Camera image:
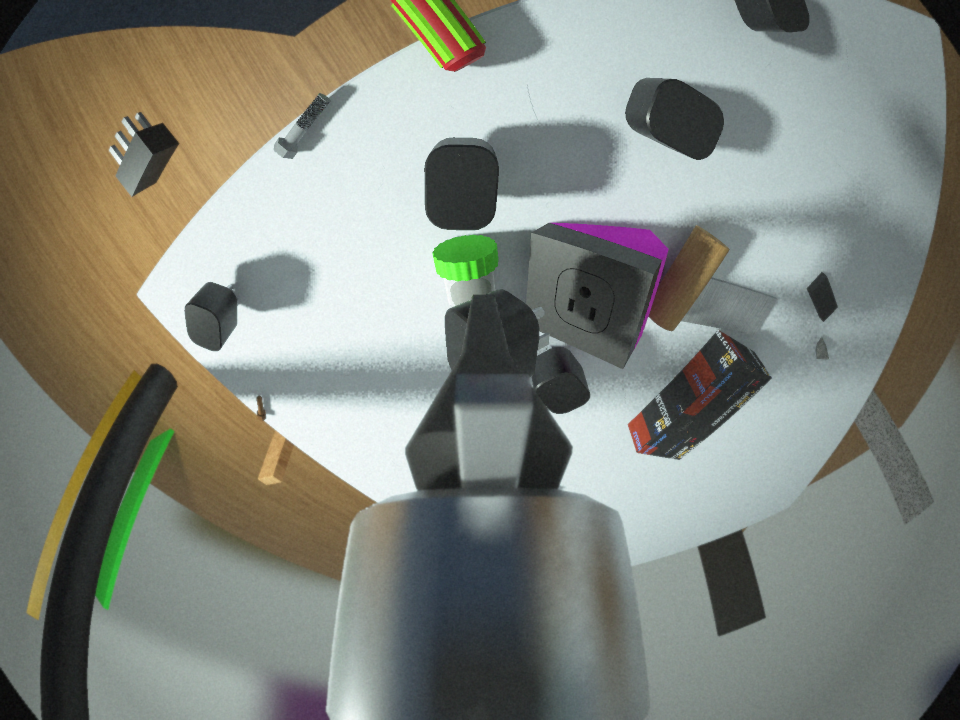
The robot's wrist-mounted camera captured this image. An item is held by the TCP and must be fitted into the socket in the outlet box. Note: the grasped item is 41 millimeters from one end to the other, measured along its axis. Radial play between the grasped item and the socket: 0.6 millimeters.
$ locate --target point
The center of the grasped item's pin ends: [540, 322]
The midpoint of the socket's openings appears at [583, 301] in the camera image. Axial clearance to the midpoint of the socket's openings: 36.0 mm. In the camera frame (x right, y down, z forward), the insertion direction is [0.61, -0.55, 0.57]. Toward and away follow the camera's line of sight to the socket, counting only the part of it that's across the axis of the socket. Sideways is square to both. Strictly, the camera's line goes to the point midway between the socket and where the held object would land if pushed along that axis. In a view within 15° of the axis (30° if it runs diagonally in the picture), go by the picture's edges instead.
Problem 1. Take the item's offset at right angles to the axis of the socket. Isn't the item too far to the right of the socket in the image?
No

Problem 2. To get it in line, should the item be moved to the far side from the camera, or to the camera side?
To the far side from the camera, 2 mm.

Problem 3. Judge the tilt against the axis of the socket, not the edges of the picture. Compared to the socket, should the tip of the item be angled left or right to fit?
Left.

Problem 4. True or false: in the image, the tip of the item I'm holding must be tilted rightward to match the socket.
False
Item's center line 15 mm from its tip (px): [514, 334]
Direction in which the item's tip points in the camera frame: [0.81, -0.40, 0.43]
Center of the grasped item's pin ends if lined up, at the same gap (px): [551, 336]
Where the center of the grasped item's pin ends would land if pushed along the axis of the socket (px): [573, 289]
